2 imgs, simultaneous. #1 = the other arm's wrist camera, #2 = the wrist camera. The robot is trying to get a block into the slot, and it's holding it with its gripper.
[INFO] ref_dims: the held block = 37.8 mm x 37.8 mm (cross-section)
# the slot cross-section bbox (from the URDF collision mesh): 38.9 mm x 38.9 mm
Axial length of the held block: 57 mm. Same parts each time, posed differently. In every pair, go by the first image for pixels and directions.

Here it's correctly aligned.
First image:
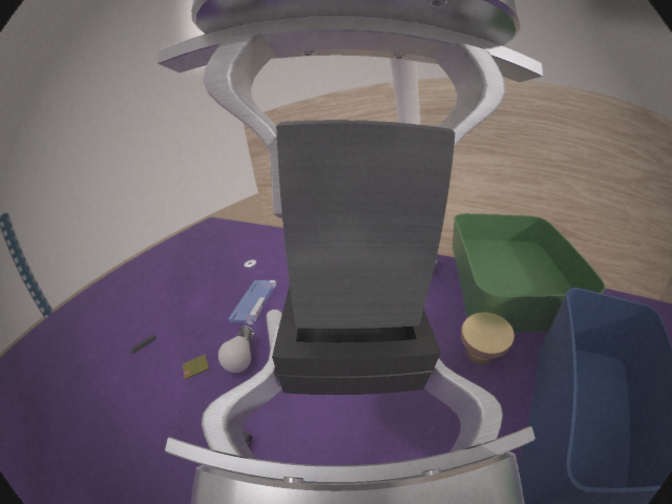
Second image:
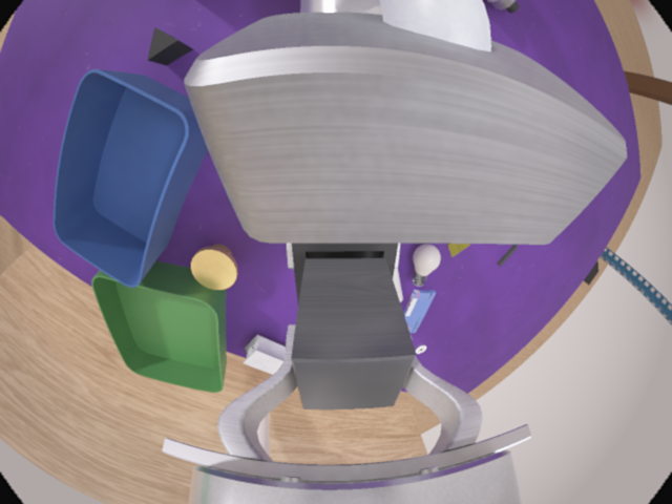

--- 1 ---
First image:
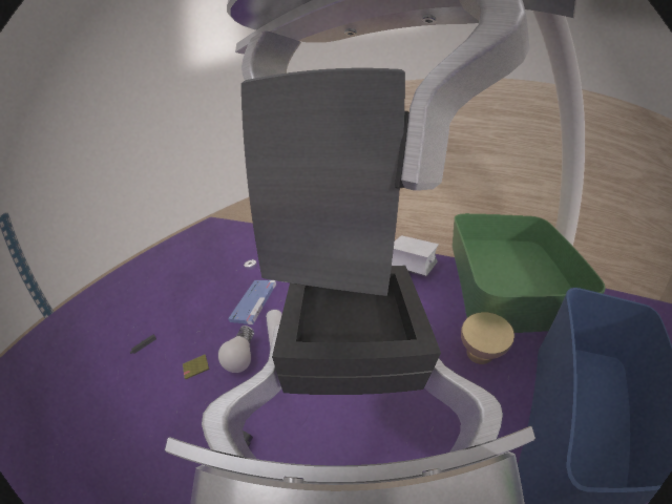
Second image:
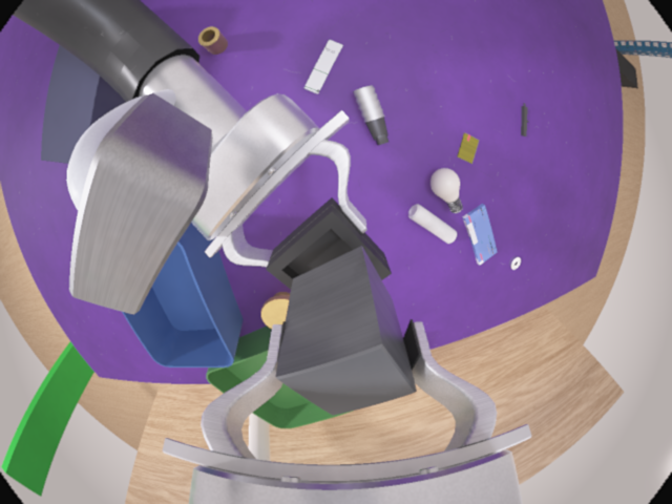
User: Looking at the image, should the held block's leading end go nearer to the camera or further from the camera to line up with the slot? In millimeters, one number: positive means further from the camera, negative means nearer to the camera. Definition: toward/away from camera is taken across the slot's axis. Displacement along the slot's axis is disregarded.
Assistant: -4.1
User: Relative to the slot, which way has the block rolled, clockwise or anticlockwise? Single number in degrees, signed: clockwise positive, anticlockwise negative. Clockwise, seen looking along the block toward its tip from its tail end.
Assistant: +13
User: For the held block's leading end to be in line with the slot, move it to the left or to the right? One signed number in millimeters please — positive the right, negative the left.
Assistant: +7.2
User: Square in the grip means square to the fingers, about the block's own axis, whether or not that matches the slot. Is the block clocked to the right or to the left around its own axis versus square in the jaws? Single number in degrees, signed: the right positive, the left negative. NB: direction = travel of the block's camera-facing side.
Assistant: +30
